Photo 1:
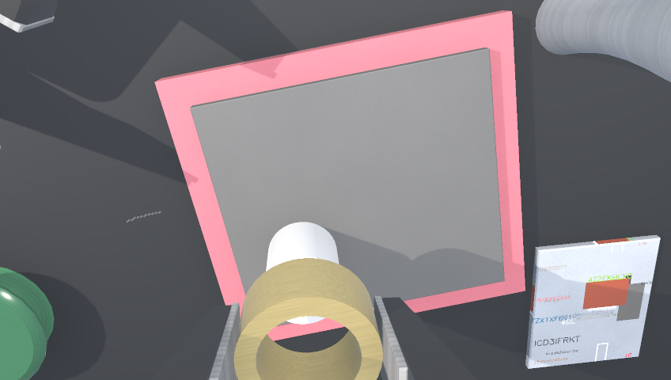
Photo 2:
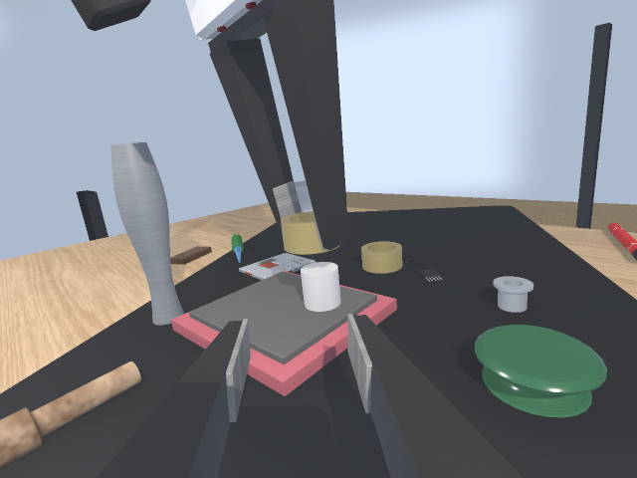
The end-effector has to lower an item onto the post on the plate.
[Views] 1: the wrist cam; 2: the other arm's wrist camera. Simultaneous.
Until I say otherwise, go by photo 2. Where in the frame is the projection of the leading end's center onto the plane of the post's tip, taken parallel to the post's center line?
[315, 268]
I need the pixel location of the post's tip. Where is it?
[319, 268]
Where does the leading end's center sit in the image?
[312, 245]
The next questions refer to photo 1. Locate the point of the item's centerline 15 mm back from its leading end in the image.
[308, 349]
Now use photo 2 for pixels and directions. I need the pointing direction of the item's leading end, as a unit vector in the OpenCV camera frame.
[0.10, 0.96, 0.26]
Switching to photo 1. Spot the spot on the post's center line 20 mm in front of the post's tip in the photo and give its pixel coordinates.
[304, 330]
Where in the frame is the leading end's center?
[307, 314]
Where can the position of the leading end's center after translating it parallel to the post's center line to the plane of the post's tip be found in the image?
[306, 284]
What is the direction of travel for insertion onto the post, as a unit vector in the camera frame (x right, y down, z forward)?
[-0.07, -0.36, 0.93]
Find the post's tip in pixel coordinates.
[303, 291]
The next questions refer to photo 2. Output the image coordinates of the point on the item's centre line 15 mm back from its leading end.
[310, 223]
